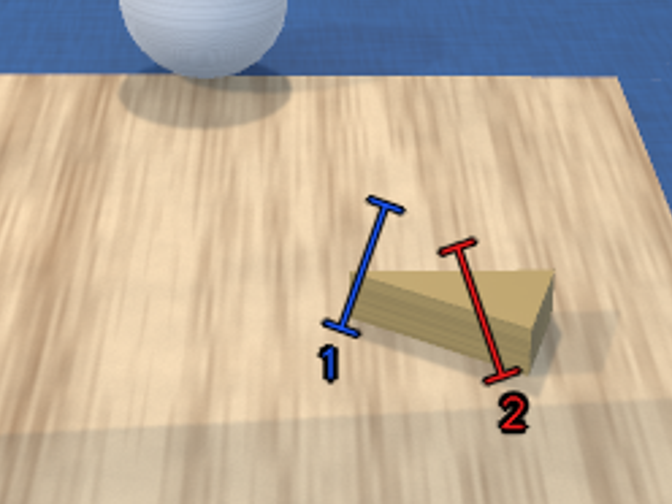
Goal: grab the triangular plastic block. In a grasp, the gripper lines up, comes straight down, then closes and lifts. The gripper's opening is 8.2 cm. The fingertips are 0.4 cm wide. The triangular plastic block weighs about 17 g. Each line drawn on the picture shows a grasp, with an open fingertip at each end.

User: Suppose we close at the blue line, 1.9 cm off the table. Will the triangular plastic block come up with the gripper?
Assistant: No.
